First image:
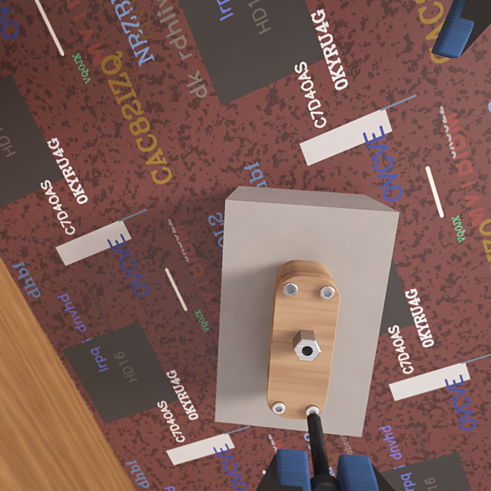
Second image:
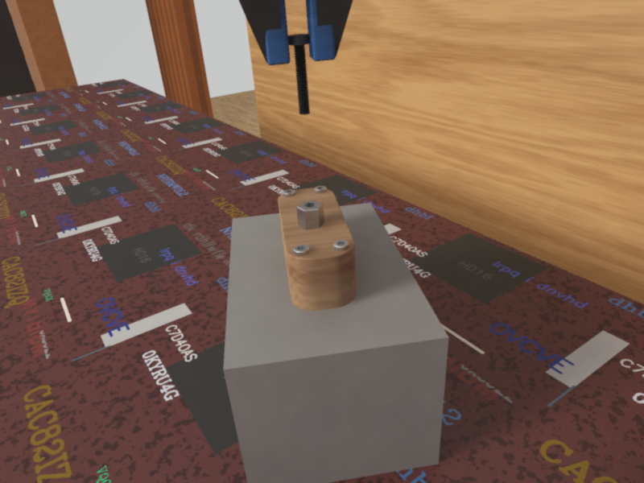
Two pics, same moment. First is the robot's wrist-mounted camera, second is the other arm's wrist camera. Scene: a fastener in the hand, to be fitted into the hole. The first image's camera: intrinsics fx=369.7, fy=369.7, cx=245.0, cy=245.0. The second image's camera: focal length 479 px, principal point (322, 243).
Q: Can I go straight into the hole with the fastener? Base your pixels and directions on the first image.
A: Not yet. Shift the fastener 1.3 mm right and 1.6 mm to the near side. Then guide it straight in.
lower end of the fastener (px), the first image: (313, 418)
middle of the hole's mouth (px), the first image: (307, 351)
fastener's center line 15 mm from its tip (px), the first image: (319, 459)
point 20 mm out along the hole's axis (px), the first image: (312, 383)
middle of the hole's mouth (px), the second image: (309, 204)
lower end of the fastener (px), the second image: (304, 113)
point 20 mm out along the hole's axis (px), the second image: (305, 154)
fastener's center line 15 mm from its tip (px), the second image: (301, 68)
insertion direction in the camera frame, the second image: [0.06, 0.88, 0.48]
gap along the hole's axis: 34.2 mm
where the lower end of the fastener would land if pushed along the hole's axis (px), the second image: (311, 202)
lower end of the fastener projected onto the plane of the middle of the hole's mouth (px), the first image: (304, 355)
